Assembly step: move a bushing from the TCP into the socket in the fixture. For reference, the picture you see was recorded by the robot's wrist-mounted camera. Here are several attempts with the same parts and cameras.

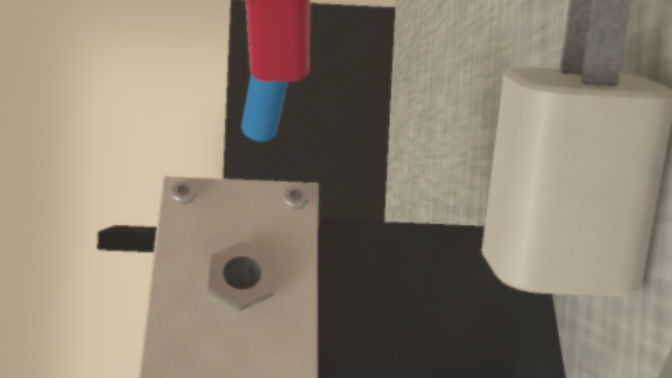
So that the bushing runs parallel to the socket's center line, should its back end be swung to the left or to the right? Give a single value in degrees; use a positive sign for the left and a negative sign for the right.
7.1
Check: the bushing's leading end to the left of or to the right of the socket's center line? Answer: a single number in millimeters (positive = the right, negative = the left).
2.8
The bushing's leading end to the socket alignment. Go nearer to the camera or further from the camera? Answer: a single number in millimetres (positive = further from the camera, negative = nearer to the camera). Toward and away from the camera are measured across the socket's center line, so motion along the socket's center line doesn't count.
-17.0

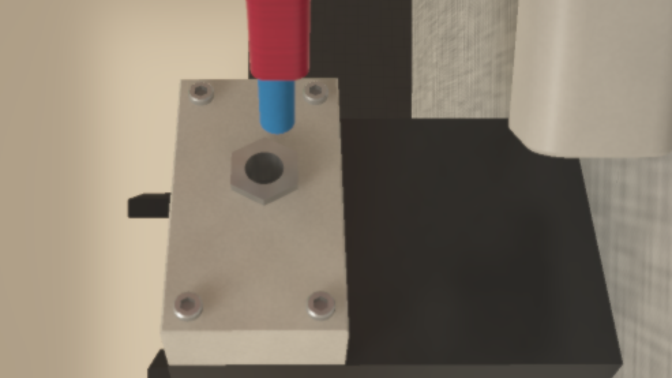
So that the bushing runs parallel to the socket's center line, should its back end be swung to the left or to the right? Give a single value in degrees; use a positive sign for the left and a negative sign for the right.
-0.2
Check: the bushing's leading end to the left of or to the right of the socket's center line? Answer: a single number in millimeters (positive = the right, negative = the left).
3.2
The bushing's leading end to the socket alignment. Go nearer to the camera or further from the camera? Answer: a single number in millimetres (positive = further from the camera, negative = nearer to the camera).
-2.8

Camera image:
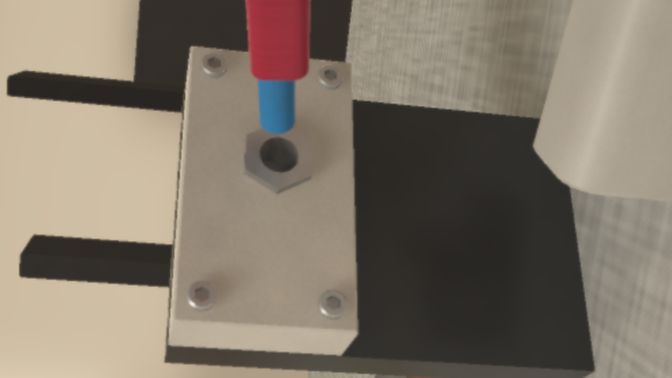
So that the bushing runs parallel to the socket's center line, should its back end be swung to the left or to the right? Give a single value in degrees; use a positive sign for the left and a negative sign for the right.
-12.0
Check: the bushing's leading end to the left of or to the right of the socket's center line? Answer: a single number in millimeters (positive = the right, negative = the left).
-2.6
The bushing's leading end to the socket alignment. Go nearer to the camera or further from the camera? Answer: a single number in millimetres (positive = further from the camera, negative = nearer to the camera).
-2.6

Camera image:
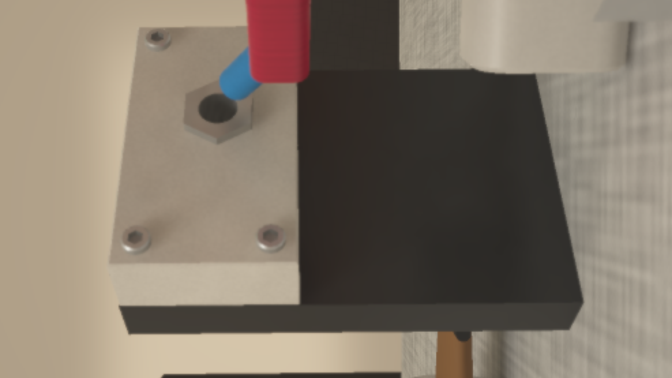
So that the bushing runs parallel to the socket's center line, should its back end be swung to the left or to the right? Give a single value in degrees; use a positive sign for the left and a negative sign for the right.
22.9
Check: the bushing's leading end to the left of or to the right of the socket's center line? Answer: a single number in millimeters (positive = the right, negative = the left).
4.3
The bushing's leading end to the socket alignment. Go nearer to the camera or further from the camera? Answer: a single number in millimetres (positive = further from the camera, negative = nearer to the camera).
0.6

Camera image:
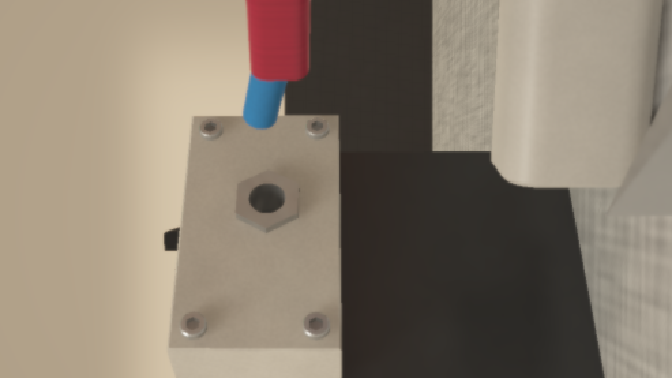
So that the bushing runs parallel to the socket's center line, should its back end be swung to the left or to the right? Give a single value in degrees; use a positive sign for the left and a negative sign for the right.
11.6
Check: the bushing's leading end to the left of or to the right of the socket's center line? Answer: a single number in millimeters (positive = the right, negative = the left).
0.2
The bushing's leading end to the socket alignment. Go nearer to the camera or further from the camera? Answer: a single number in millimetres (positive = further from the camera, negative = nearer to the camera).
-0.3

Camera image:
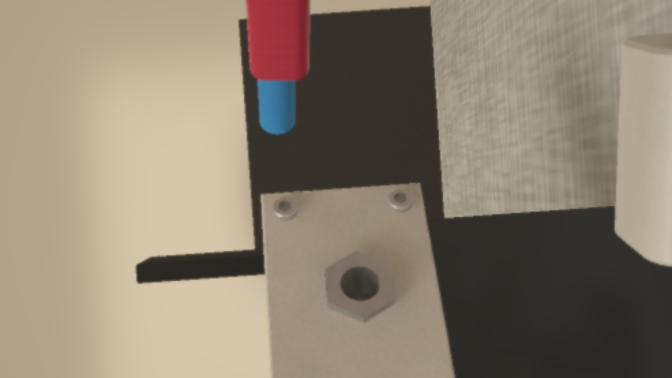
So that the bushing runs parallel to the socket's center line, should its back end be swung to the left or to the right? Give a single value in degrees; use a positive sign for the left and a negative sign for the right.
1.7
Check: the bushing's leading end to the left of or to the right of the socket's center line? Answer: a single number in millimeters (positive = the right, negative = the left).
-17.0
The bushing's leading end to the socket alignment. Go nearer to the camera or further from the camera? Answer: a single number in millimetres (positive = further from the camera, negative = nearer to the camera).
-24.5

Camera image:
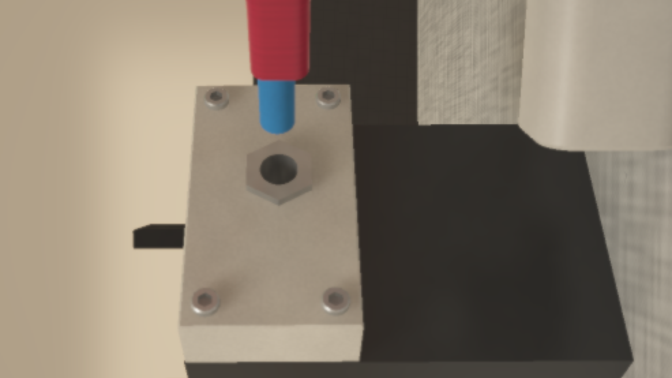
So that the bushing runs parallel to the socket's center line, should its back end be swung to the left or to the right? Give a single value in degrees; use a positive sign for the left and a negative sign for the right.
0.0
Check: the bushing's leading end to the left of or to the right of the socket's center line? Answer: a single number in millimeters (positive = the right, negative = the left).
0.0
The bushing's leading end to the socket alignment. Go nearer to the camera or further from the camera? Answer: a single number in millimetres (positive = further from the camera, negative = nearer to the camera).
0.0

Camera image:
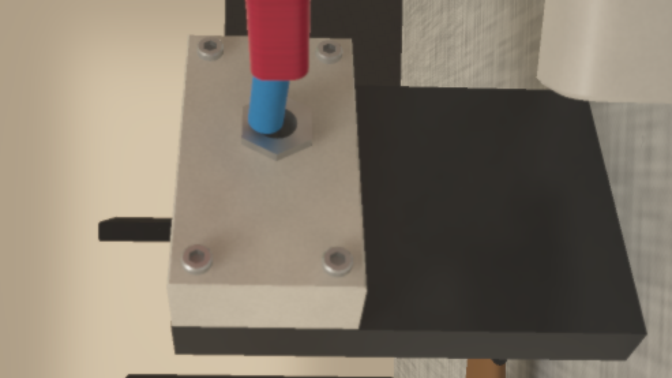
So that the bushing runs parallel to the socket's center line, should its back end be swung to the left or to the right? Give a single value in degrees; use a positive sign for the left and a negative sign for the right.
4.2
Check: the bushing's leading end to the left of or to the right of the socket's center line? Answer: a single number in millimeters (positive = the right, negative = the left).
-2.4
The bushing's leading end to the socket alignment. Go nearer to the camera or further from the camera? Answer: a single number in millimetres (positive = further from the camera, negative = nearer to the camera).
0.2
